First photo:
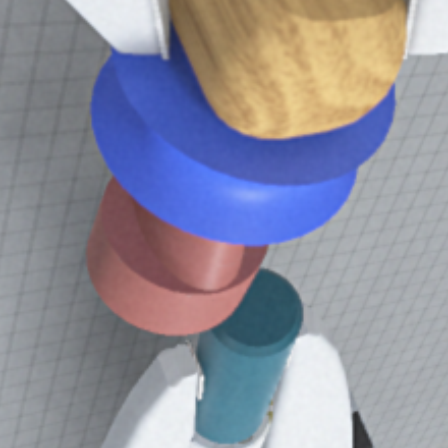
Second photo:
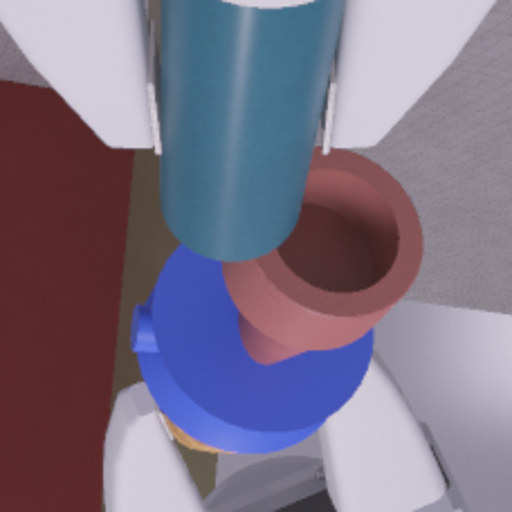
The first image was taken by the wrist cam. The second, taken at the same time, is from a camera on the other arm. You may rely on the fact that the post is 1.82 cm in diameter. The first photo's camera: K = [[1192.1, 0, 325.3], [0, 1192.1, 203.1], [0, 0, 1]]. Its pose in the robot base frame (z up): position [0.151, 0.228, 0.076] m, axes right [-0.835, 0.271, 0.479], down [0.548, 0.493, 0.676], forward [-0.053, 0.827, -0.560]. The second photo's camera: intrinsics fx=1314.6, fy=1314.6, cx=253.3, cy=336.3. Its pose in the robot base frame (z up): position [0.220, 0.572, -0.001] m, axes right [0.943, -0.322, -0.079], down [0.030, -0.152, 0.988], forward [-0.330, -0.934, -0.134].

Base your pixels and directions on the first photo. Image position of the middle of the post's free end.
(256, 308)

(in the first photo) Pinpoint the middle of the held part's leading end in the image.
(167, 262)

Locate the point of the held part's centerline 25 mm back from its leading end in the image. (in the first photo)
(205, 180)

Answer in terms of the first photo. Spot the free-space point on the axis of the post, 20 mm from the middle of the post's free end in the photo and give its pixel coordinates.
(270, 261)

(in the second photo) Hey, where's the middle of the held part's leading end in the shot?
(335, 230)

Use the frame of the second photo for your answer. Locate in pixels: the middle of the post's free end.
(230, 203)

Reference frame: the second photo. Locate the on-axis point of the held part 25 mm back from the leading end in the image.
(287, 292)

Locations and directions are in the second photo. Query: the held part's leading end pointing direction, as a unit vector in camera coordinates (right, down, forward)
[0.26, -0.33, -0.91]

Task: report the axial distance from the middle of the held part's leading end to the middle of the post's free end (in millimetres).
18.6

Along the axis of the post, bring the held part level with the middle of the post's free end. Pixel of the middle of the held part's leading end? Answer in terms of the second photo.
(353, 166)

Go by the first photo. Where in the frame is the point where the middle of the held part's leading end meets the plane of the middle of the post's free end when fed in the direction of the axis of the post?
(161, 306)

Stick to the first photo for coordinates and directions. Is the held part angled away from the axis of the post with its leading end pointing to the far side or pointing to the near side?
near side

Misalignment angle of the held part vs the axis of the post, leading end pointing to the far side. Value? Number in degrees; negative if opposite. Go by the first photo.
-8

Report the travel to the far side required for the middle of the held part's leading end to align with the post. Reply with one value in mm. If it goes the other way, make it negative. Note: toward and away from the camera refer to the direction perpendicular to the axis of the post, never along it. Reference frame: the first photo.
3.8

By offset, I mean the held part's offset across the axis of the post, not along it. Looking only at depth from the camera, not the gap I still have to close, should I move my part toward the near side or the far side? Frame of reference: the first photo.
Toward the far side.

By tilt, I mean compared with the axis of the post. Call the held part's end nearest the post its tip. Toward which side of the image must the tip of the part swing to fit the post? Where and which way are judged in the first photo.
Right

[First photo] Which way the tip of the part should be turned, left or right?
It should be turned to the right.

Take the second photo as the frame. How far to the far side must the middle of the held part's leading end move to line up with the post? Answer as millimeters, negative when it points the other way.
-8.8

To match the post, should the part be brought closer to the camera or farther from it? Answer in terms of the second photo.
Closer

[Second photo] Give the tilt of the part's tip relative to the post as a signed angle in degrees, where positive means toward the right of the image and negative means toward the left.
+11°

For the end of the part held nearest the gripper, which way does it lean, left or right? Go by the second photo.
left
